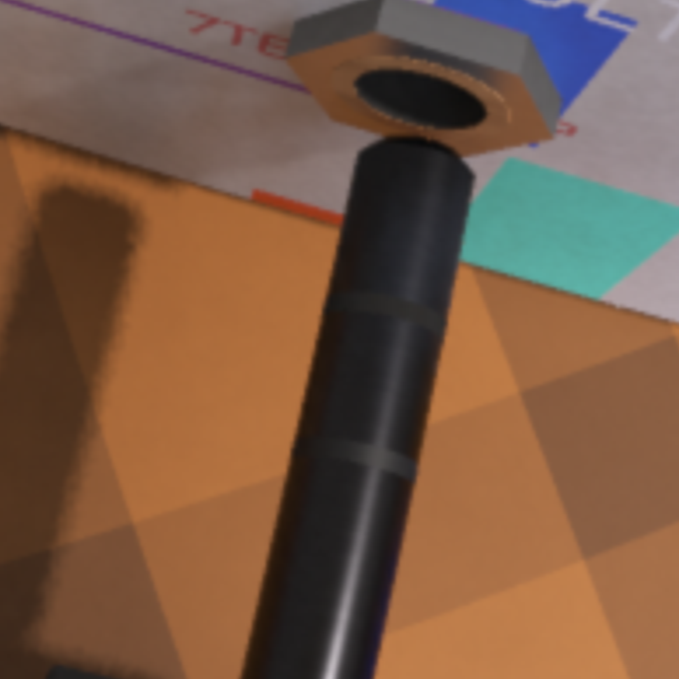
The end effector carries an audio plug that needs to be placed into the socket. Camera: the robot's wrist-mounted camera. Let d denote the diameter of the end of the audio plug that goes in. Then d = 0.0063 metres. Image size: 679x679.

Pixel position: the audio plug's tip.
(419, 151)

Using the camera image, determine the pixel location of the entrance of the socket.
(420, 99)

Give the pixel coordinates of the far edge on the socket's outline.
(414, 124)

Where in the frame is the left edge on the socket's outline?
(353, 83)

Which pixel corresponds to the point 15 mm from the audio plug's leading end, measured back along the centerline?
(362, 426)

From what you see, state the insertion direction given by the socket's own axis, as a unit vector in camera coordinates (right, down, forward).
[0.25, -0.88, 0.41]

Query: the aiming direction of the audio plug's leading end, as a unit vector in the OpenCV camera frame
[0.22, -0.89, 0.41]

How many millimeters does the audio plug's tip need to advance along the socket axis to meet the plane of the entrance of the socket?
1.9 mm

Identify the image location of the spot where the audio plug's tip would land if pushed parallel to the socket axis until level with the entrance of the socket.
(427, 119)

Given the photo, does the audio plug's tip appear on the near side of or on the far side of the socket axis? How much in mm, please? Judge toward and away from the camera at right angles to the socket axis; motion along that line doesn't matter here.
far side, 2.3 mm

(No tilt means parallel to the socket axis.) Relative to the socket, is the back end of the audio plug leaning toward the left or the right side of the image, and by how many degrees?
Toward the right side, 2 degrees

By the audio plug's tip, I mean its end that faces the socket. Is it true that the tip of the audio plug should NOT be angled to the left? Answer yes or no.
yes
